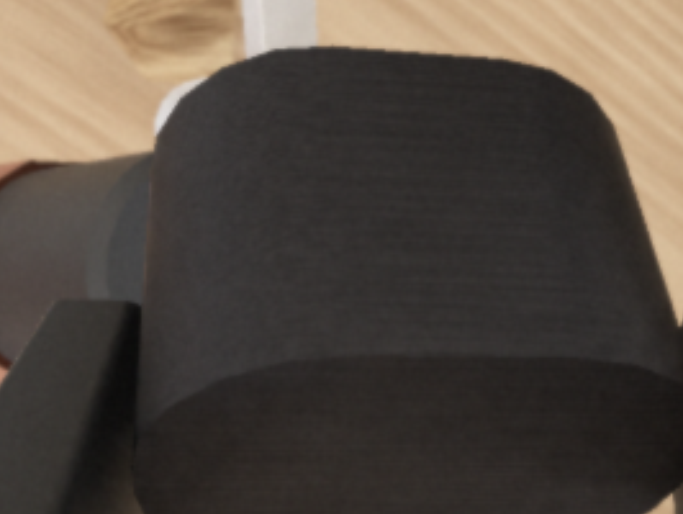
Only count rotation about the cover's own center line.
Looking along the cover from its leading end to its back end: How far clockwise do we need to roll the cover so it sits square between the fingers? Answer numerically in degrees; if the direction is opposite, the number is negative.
9.7
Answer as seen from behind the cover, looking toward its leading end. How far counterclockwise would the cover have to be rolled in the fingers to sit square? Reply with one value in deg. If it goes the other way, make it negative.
9.7
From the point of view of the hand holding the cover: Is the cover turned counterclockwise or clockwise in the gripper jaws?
Clockwise
